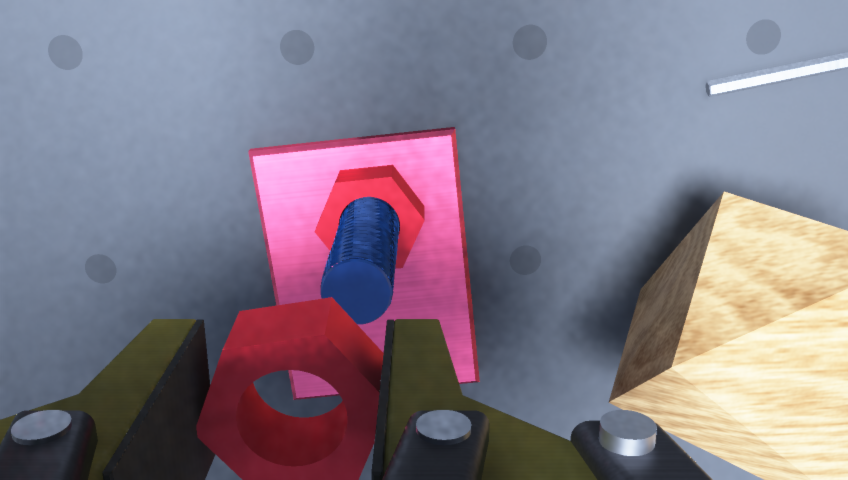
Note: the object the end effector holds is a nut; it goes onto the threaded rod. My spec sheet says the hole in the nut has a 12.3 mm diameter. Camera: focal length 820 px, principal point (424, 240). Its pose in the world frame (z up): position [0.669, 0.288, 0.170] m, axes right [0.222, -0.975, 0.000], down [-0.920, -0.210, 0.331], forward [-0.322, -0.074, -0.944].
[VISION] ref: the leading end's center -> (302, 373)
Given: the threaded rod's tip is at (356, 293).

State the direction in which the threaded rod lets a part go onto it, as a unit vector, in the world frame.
[0.00, 0.00, -1.00]
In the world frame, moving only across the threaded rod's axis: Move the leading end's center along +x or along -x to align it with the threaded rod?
-x
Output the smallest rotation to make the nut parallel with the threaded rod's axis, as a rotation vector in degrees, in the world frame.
[-2, 0, 0]
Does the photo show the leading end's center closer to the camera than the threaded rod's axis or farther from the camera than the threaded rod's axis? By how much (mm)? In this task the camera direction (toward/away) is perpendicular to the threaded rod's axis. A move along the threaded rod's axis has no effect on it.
closer, 1.8 mm
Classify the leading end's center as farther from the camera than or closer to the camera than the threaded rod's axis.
closer
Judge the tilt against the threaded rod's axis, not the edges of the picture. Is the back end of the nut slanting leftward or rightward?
It slants rightward.
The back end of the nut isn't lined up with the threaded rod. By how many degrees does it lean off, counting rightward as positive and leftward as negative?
+2°
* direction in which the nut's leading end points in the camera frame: [-0.03, -0.34, 0.94]
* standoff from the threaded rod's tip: 32.0 mm
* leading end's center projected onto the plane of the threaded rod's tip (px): (330, 276)
